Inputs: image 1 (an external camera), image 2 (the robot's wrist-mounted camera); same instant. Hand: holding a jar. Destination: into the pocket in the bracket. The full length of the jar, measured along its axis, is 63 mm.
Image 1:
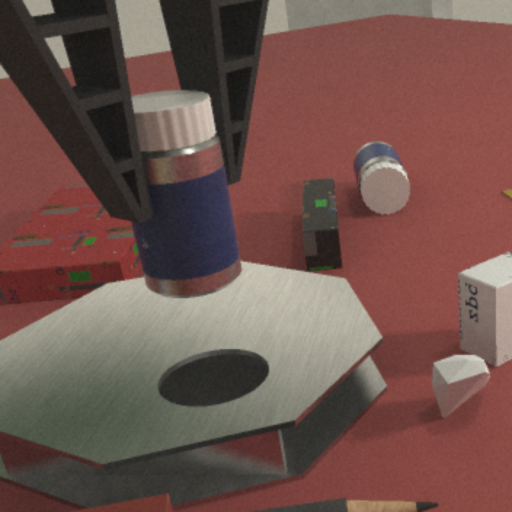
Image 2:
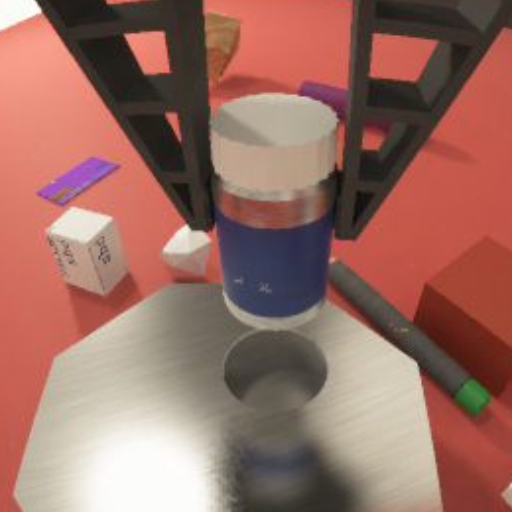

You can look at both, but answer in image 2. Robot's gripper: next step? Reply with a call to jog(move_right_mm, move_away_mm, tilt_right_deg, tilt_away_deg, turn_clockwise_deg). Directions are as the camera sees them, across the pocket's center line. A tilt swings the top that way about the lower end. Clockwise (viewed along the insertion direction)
jog(0.0, -0.4, 0, 0, 0)
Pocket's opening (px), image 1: x=214, y=376
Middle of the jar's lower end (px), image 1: x=195, y=280
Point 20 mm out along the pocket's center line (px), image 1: x=204, y=329
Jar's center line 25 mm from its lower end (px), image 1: x=181, y=213
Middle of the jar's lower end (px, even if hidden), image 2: x=275, y=294
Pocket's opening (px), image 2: x=275, y=366
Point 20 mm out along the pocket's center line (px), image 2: x=275, y=334
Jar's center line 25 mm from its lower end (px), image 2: x=274, y=235
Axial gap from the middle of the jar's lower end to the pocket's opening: 0.0402 m
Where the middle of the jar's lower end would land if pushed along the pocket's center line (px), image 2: x=275, y=365
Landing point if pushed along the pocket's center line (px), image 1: x=214, y=376
